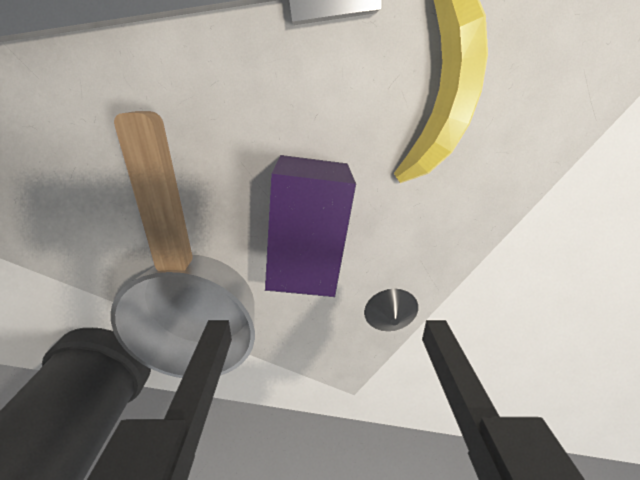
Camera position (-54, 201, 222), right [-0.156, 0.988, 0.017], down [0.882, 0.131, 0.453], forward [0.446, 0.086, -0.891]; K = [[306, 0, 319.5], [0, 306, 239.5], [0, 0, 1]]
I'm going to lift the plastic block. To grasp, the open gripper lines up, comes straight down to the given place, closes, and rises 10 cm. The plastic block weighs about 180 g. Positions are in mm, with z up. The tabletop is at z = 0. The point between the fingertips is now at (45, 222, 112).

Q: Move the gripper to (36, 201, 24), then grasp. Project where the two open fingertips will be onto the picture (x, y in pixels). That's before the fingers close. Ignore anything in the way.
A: (231, 225) and (359, 226)

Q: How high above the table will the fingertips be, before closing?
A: 24 mm

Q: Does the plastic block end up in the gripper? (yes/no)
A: yes

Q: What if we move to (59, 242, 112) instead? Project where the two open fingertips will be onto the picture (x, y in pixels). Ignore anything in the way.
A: (271, 352) and (452, 352)

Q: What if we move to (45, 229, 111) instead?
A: (246, 326) and (435, 326)
